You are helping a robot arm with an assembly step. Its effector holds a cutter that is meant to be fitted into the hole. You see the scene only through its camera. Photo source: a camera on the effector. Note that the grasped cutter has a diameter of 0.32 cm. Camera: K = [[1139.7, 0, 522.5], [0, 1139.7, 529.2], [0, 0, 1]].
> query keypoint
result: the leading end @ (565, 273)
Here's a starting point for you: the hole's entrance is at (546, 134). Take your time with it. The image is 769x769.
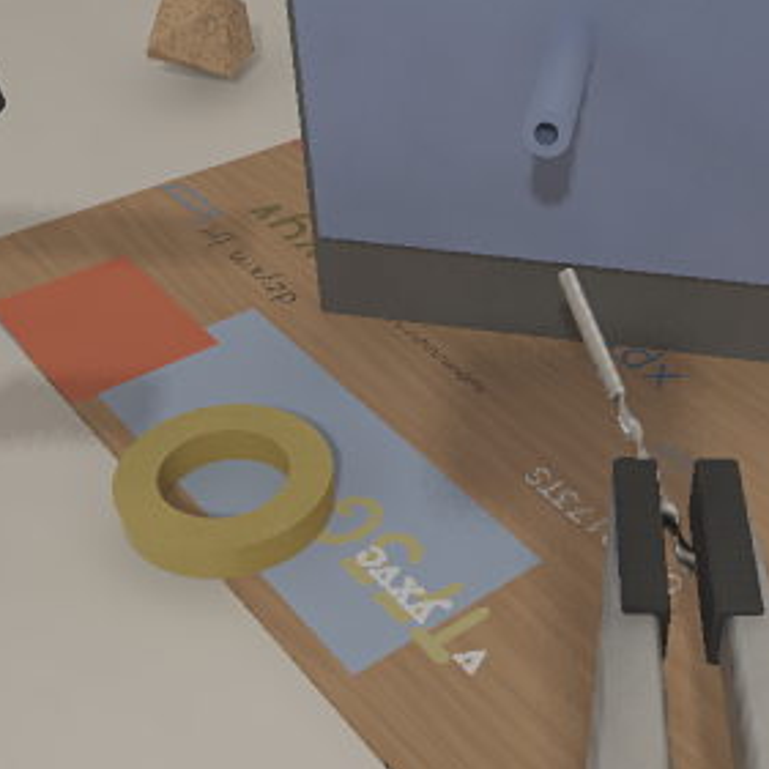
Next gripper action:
Tilt the cutter's rear end 29° left and 13° closer to the camera, pivoting on its leading end. Move the cutter 8.6 mm left and 21.4 mm closer to the camera. Then slide it straight in.
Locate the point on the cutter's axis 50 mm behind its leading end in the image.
(672, 524)
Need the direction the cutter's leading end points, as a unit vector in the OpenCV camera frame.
[-0.30, -0.85, 0.43]
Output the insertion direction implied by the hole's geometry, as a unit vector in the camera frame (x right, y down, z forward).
[0.15, -0.70, 0.70]
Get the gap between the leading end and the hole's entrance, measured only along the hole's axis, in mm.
3.8 mm
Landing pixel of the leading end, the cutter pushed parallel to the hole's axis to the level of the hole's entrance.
(568, 261)
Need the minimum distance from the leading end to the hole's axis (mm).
23.1 mm
